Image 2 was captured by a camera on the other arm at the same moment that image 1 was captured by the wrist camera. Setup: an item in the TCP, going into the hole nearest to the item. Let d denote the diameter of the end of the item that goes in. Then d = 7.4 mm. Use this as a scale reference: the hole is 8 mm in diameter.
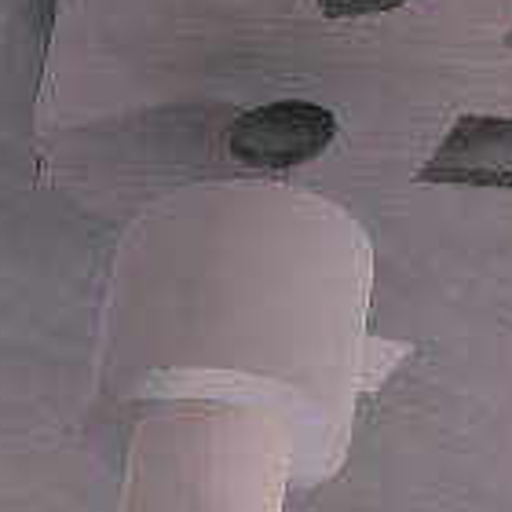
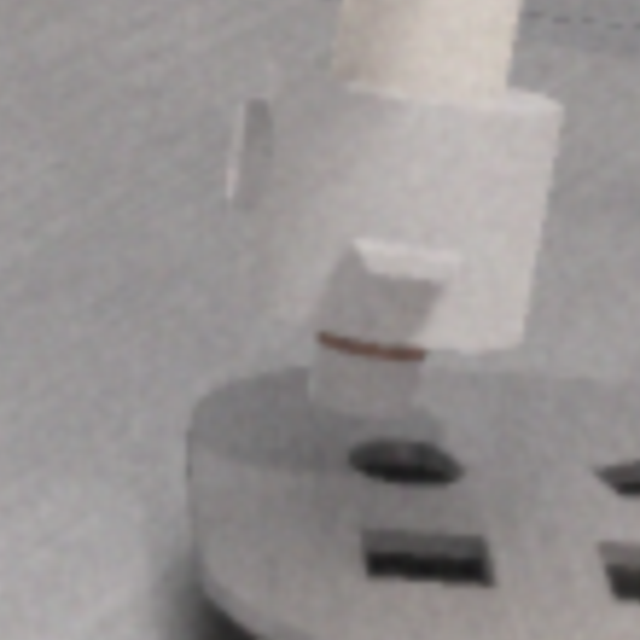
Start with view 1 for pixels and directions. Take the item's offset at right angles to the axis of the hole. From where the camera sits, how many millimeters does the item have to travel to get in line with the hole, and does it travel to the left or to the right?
2.1 mm, to the right
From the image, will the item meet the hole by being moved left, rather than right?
No
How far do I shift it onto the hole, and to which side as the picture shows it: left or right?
2.1 mm to the right
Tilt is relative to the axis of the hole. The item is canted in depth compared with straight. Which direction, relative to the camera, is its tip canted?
Away from the camera
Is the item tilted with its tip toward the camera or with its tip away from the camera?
It's tilted 6.6° with its tip away from the camera.
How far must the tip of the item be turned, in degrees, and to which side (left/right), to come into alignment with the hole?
7.5 degrees, left
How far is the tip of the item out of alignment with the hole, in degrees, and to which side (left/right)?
7.5 degrees, right
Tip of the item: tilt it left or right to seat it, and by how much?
Left by 7.5°
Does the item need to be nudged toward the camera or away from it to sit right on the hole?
Toward it
